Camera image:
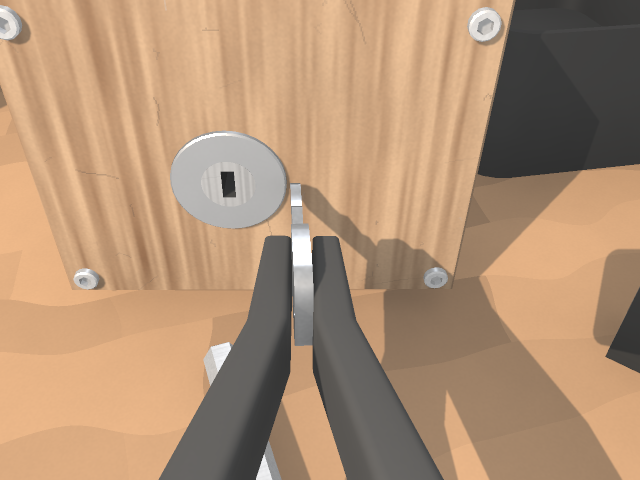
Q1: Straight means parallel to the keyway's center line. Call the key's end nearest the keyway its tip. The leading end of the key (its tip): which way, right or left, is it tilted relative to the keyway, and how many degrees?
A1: Left, 3°
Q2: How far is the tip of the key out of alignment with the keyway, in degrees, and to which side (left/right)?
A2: 3 degrees, left
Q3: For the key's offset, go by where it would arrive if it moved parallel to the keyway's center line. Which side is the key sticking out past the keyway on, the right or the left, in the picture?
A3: right
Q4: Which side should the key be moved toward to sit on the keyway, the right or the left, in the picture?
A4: left
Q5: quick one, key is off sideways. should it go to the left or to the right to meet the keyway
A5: to the left
